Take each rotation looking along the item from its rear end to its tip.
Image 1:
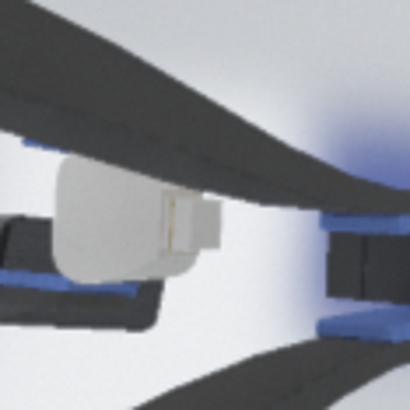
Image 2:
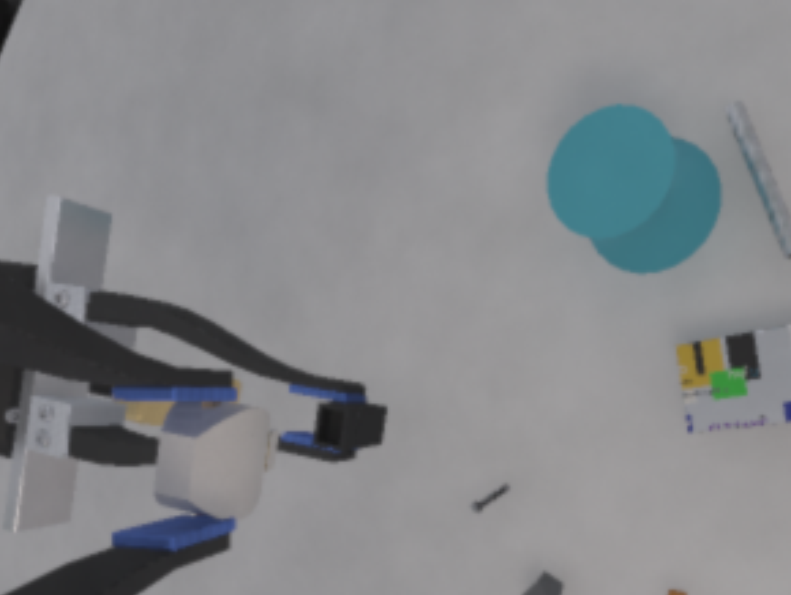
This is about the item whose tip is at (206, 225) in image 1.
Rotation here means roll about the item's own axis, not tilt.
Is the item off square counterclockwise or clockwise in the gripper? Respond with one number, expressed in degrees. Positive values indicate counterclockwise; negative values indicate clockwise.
-9
